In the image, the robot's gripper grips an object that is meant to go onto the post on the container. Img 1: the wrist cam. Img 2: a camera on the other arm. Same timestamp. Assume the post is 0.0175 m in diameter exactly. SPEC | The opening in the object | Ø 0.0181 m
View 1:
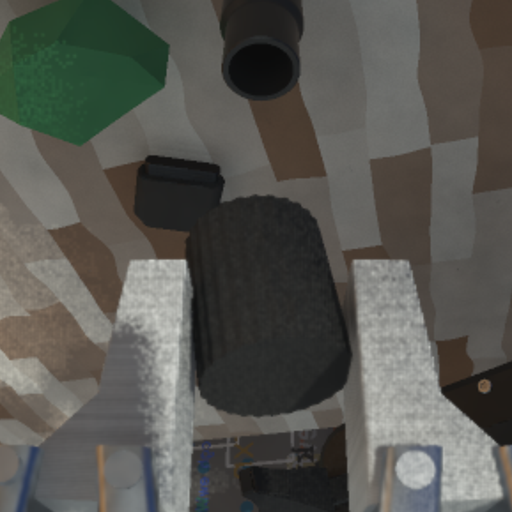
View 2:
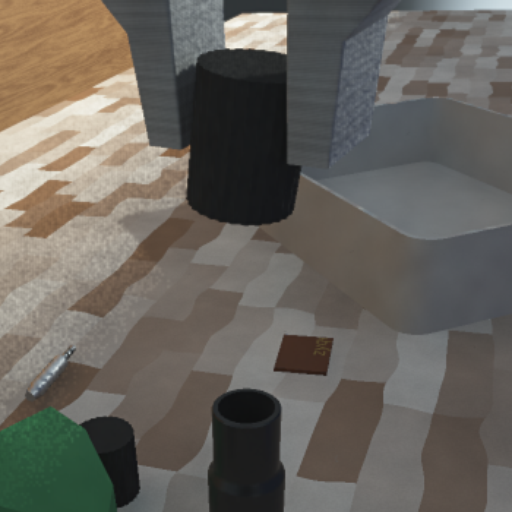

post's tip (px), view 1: (261, 70)
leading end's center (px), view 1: (252, 244)
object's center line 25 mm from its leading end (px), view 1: (276, 373)
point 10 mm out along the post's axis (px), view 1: (260, 95)
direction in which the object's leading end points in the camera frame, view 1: [-0.15, -0.84, 0.53]
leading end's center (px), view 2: (240, 201)
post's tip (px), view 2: (246, 406)
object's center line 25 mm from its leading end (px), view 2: (256, 71)
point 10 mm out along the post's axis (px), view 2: (246, 372)
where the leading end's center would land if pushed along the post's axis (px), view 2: (241, 408)
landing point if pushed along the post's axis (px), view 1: (257, 74)
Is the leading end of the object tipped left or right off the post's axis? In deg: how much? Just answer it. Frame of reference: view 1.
left, 9°
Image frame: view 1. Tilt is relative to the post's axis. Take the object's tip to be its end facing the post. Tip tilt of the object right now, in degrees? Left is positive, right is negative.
+9°
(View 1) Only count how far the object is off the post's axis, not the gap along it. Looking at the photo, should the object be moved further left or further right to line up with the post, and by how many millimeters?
Further right, 0.8 mm
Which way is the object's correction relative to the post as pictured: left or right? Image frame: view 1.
Right
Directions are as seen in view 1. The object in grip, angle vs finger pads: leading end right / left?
left
